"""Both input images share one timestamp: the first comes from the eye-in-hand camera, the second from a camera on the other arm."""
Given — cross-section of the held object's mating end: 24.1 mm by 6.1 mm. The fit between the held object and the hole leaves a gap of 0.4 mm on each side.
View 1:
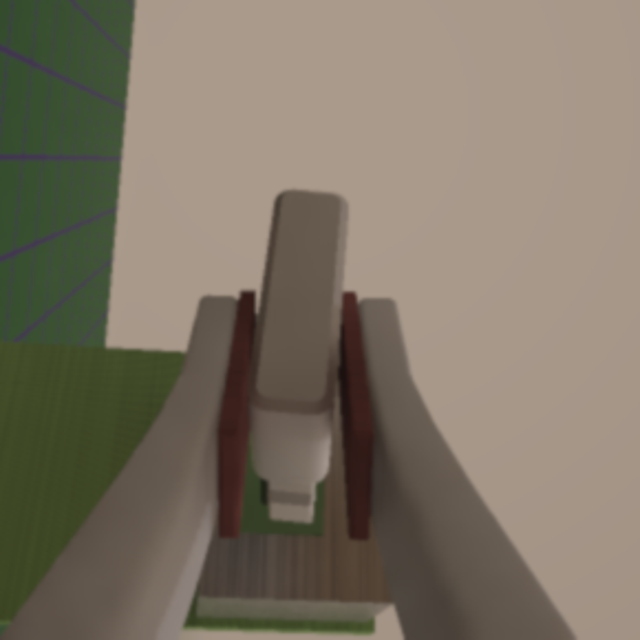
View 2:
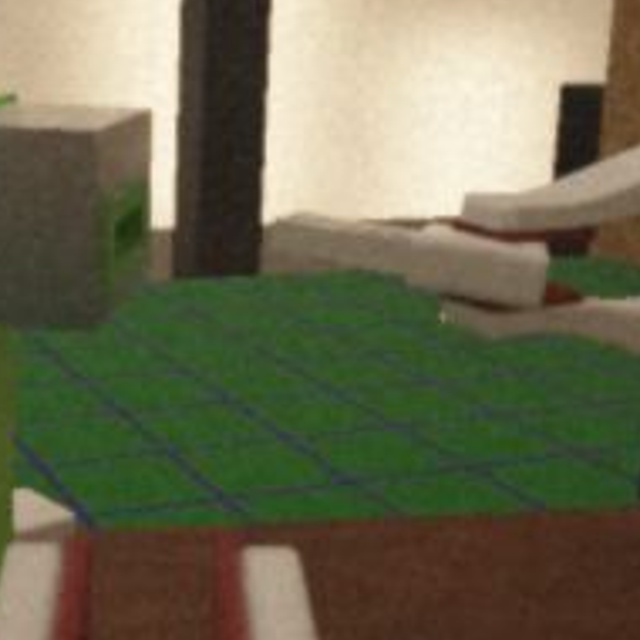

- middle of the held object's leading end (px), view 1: (298, 444)
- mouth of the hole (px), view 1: (282, 431)
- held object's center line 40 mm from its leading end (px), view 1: (301, 307)
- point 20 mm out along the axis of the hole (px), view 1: (293, 395)
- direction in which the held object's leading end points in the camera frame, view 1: [-0.02, 0.67, 0.74]
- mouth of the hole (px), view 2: (129, 232)
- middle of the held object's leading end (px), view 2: (283, 230)
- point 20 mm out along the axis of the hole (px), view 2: (245, 238)
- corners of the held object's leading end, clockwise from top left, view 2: (274, 216), (297, 209), (292, 242), (269, 252)
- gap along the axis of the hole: 25.8 mm
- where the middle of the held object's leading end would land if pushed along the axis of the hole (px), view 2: (139, 221)
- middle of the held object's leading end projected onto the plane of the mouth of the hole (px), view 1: (282, 485)
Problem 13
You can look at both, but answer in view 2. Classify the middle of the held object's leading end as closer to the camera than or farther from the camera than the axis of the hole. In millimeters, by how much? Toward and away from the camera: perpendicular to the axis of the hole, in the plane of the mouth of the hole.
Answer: farther, 8.9 mm
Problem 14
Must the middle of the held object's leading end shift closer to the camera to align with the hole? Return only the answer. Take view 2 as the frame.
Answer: yes
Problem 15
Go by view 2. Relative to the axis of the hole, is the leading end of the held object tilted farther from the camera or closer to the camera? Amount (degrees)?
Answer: farther, 5°
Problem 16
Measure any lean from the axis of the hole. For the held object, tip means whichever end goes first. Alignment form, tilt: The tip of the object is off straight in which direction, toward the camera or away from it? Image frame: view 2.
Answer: The tip is off straight by 5° away from the camera.
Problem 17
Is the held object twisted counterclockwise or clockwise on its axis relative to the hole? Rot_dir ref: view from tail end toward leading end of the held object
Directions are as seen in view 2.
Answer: clockwise
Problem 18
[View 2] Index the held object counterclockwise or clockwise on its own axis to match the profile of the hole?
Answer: counterclockwise
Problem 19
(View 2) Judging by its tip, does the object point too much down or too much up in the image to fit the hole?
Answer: up
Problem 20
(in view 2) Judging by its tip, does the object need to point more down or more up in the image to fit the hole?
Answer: down
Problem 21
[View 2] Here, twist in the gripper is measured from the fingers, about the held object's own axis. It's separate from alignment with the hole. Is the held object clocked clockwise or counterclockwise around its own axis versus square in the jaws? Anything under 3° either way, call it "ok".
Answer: clockwise
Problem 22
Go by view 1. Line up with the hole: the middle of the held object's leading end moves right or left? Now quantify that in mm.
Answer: left, 0.2 mm
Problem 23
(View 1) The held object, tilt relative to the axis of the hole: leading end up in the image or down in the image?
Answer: down
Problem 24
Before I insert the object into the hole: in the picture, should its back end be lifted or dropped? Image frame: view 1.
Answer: Dropped
